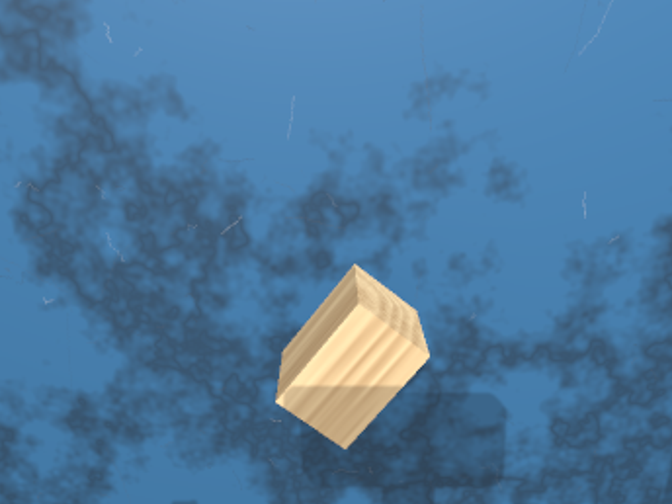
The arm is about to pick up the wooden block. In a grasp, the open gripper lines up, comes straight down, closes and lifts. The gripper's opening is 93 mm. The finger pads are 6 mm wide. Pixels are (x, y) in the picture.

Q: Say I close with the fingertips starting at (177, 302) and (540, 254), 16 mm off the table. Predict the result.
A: It slips out as the fingers close.
